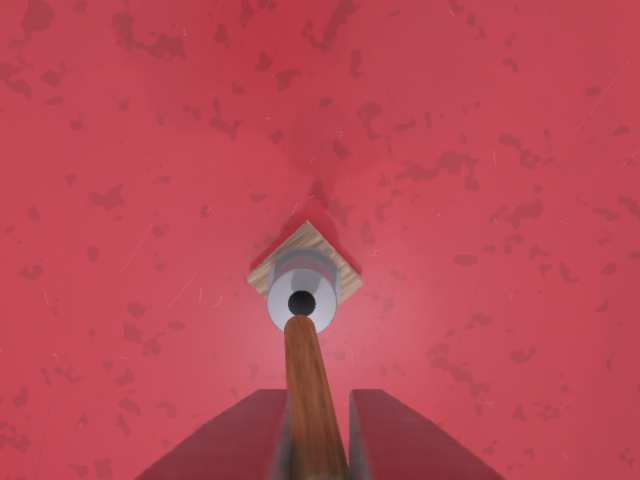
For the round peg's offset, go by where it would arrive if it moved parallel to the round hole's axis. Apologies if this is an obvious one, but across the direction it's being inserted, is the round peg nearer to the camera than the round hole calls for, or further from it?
further

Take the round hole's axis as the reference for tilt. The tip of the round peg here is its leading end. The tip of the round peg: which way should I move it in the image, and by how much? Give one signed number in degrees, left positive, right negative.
-5°

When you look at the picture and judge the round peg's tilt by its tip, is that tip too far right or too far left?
The tip is too far left.

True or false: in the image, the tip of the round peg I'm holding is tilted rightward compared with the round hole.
False
